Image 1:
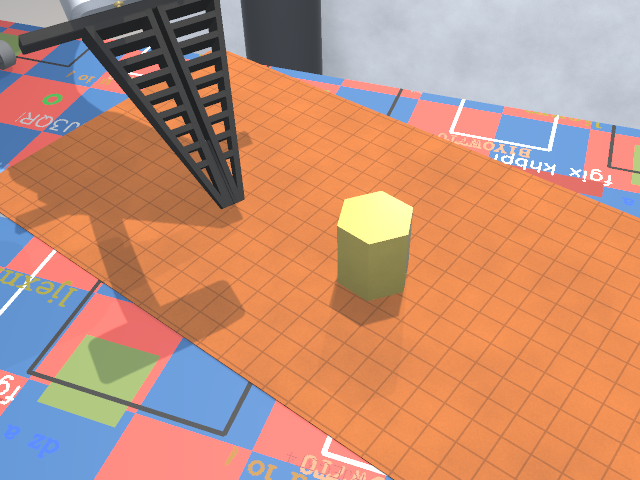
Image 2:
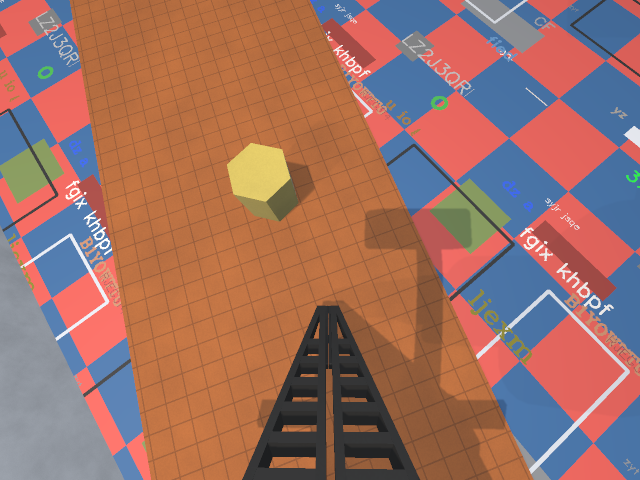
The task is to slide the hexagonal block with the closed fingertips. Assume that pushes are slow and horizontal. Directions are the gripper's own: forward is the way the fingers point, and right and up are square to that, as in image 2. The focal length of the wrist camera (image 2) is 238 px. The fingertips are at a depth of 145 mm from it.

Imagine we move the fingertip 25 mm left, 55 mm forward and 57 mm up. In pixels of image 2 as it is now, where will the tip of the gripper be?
(289, 188)

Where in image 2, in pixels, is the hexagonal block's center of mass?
(266, 186)

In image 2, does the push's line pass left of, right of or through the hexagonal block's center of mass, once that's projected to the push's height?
Right of it

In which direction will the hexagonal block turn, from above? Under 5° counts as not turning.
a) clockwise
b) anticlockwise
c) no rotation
b
